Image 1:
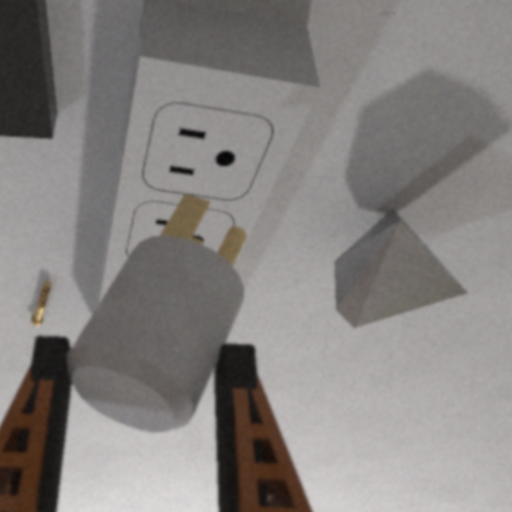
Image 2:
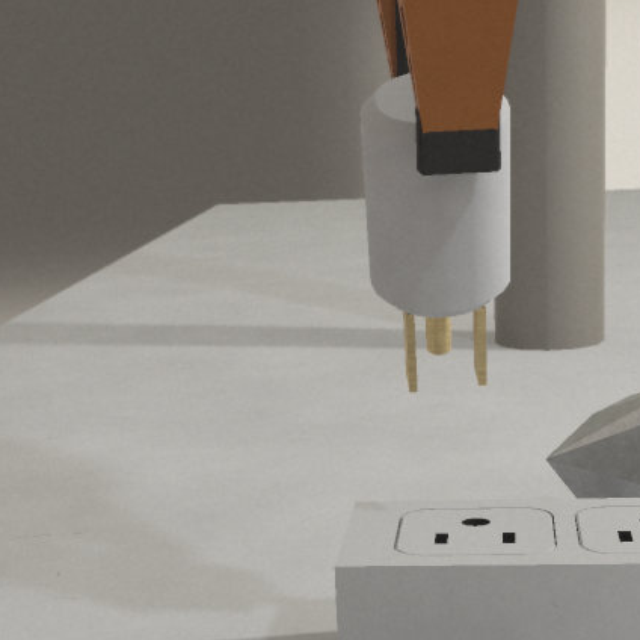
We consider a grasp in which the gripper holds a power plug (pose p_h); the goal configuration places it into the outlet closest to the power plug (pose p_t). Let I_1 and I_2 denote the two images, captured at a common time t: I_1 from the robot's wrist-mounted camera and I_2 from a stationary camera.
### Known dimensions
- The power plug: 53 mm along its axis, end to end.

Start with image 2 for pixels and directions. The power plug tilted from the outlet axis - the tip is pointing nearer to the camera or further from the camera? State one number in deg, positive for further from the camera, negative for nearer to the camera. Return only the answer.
22
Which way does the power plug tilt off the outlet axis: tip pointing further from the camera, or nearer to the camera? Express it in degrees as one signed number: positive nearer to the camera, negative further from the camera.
-22
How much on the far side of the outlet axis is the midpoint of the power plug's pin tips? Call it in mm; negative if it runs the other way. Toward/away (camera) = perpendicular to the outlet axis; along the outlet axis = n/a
0
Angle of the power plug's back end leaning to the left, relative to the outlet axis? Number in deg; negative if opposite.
0
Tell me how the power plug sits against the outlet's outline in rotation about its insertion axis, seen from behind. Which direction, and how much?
Counterclockwise, 8 degrees
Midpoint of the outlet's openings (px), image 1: (204, 155)
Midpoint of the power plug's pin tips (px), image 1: (214, 225)
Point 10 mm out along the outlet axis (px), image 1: (205, 180)
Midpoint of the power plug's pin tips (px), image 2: (442, 366)
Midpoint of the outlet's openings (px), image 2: (475, 530)
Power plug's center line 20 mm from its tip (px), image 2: (439, 271)
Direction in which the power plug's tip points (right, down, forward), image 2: [0.08, 0.79, 0.61]
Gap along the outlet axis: 32 mm
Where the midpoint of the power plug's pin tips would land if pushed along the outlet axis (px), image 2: (446, 530)
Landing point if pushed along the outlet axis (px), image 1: (211, 139)
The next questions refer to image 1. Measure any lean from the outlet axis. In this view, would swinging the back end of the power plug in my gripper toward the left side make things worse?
Yes
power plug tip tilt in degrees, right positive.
21
